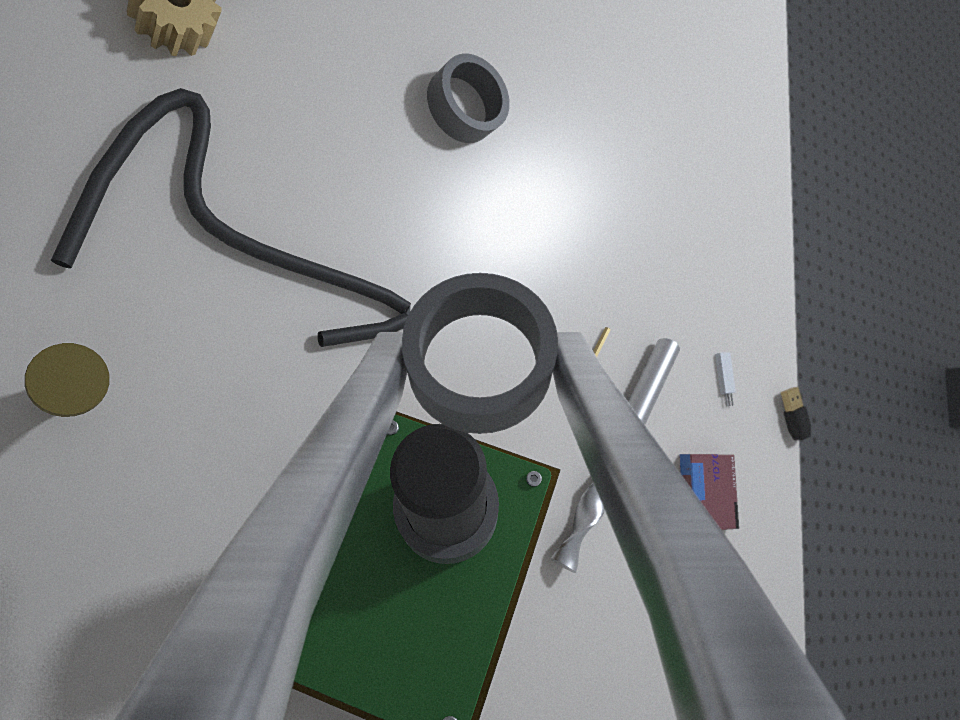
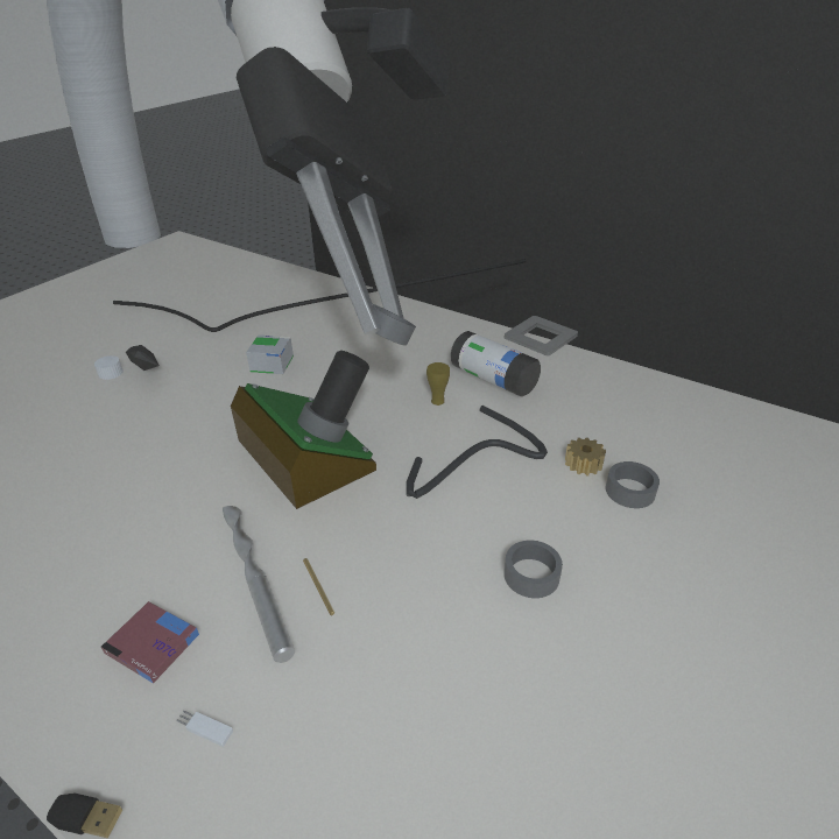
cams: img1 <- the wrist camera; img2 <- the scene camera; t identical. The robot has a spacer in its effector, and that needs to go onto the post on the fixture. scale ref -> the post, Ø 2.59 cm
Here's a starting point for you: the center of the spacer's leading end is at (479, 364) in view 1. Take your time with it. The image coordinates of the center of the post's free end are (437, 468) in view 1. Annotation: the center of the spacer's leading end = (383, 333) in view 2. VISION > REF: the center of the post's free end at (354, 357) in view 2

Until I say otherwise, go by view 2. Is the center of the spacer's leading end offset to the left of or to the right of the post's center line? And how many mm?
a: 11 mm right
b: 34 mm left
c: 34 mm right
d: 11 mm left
a

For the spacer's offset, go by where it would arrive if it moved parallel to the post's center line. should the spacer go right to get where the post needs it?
no
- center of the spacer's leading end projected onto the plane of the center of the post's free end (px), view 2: (366, 368)
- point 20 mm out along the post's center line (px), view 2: (366, 332)
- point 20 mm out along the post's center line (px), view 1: (433, 446)
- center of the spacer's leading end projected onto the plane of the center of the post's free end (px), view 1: (479, 402)
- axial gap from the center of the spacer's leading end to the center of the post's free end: 27 mm
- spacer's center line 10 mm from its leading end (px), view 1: (479, 347)
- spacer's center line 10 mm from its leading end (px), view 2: (390, 320)

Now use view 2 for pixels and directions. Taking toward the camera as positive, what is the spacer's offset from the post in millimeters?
18 mm

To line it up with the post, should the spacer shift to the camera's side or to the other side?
the other side
